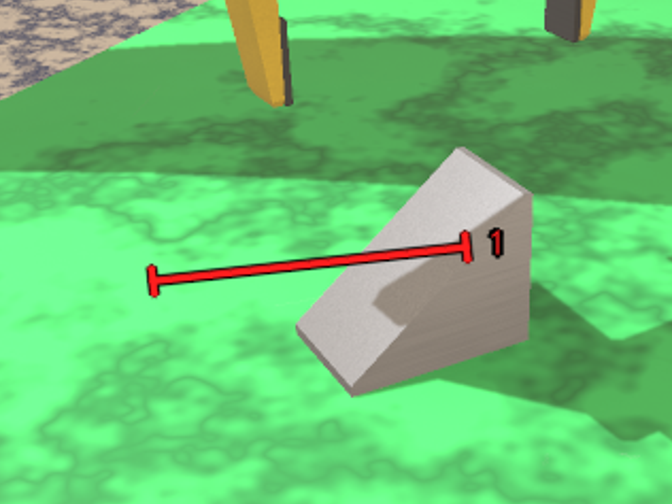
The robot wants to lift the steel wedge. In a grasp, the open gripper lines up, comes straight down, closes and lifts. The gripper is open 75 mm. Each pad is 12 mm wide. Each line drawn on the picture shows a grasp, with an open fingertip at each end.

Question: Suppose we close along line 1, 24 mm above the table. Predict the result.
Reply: A finger hits the steel wedge on the way in.
